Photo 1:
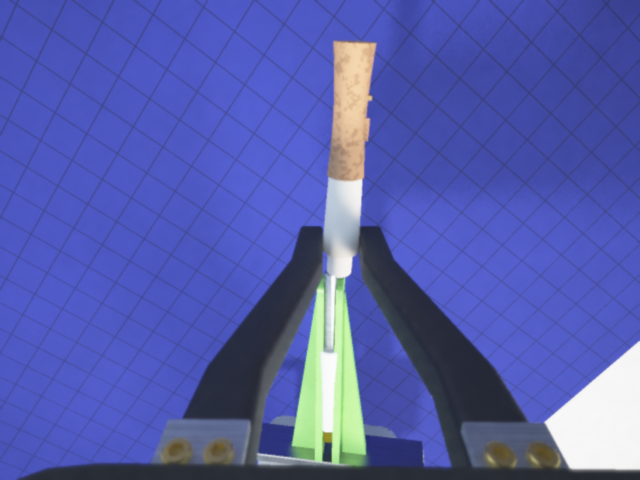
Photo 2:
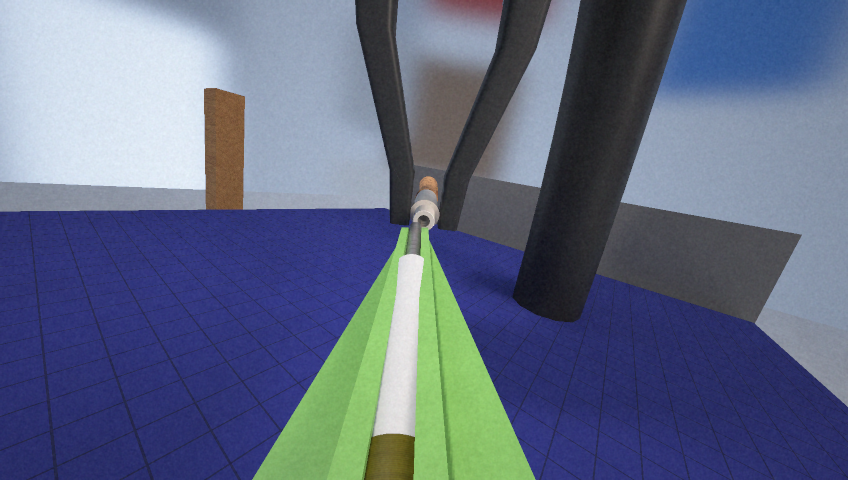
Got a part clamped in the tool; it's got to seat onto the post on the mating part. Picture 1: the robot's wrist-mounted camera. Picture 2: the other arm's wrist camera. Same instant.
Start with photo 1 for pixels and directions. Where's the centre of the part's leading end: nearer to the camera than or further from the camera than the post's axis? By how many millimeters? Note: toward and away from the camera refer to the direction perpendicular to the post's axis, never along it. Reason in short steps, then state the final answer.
Photo 1: leading end at (338, 271), post at (330, 272)
Photo 2: leading end at (423, 221), post at (415, 227)
Let g be the gap along the axis, d the offset away from photo 1's camera, and s the offset to the right in photo 1
s ≈ 3.5 mm
In photo 1 it looks 0.5 mm out along the axis: 0.84 g + 0.54 d - 0.01 s = 0.5
In photo 2 it looks 3.2 mm out along the axis: 0.32 g - 0.95 d = 3.2
Solving: g = 2.3 mm, d = -2.6 mm
Final answer: 2.6 mm nearer
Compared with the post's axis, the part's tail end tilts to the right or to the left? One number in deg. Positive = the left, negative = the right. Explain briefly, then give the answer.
Leading end at (338, 271)
50 mm back along its center line: (346, 158)
If it were straight, that would be at (341, 157)
The difference has a component of 5.2 px to the right
At about 2.68 px/mm, that's 5.2 / 2.68 = 1.9 mm
Its tail end leans asin(1.9 / 50) = 2° that way, so its leading end points to the left
Final answer: -2
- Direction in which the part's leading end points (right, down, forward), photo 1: [-0.04, 0.88, 0.48]
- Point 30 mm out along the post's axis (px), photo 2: (417, 210)
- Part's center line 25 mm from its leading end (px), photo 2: (425, 207)
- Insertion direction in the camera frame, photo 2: [0.00, 0.37, -0.93]
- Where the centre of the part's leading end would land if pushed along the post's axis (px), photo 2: (423, 222)
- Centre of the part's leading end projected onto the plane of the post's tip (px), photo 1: (338, 275)
